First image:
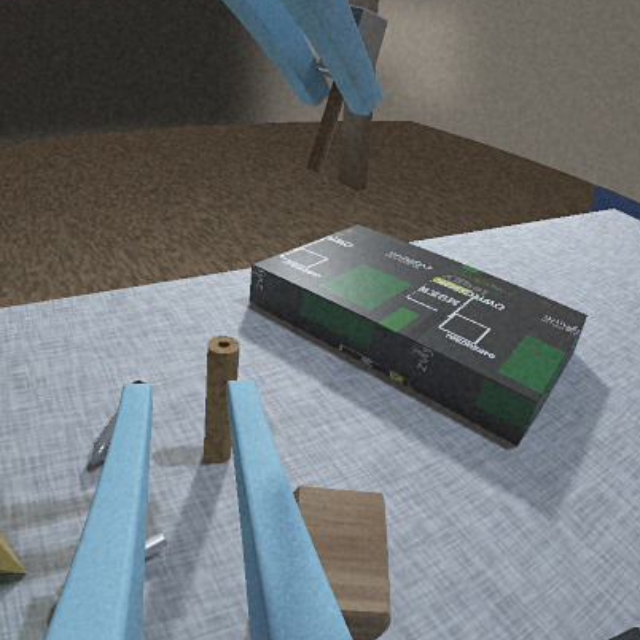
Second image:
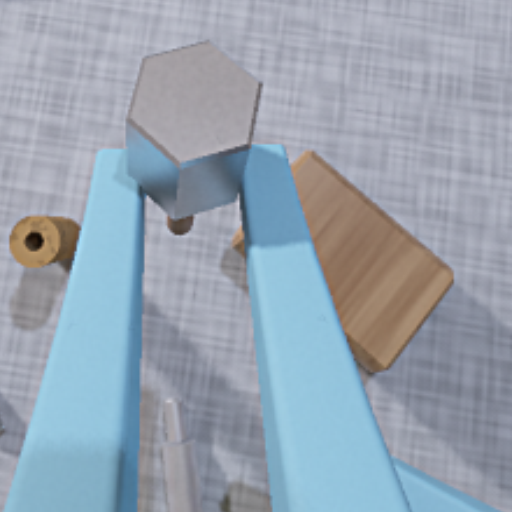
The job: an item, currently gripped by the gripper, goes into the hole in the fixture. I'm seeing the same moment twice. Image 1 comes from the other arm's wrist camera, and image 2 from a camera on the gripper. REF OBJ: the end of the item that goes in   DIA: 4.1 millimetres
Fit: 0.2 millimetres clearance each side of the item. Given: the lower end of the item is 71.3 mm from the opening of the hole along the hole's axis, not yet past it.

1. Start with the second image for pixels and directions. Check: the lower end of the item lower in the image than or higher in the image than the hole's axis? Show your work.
Tip at (179, 222), hole at (34, 241)
Gap along the axis ≈ 71.3 mm
Pushed straight in, it lands at (177, 223)
Its miss has a component of 18.0 px up in the image
Scale that way ≈ 4.53 px/mm
Offset = 18.0 / 4.53 = 4.0 mm
Final answer: higher

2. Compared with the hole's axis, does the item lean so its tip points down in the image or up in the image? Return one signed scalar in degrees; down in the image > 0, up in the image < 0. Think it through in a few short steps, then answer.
Tip at (179, 222)
30 mm back along its center line: (189, 148)
If it were straight, that would be at (181, 221)
The difference has a component of 73.7 px up in the image
At about 8.37 px/mm, that's 73.7 / 8.37 = 8.8 mm
Its back end leans asin(8.8 / 30) = 17° that way, so its tip points down in the image
Final answer: 17

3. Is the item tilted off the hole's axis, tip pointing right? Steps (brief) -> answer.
Tip at (179, 222)
30 mm back along its center line: (189, 148)
If it were straight, that would be at (181, 221)
The difference has a component of 8.8 px right
At about 8.15 px/mm, that's 8.8 / 8.15 = 1.1 mm
Its back end leans asin(1.1 / 30) = 2° that way, so its tip points left
Final answer: no
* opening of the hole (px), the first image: (223, 344)
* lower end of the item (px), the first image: (313, 170)
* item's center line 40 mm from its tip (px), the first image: (356, 28)
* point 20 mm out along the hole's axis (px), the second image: (19, 242)
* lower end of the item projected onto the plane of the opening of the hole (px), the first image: (289, 389)
